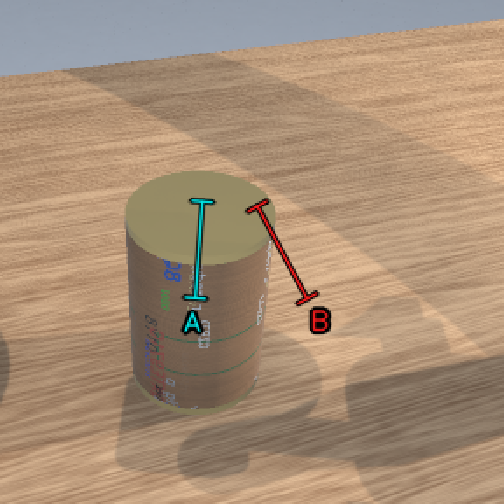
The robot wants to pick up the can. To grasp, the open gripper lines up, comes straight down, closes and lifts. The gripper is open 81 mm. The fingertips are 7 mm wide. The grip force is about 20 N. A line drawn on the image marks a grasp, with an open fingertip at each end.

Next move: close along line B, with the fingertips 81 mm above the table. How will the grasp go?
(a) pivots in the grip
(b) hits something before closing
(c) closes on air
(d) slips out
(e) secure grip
c
